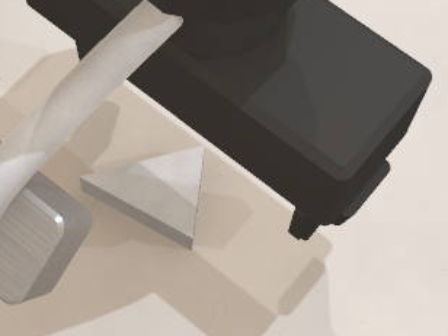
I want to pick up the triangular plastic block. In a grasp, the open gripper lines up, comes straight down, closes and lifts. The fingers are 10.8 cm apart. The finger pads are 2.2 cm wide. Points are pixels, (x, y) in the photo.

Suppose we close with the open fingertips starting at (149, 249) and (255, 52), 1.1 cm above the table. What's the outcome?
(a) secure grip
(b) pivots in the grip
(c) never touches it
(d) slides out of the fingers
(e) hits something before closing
a
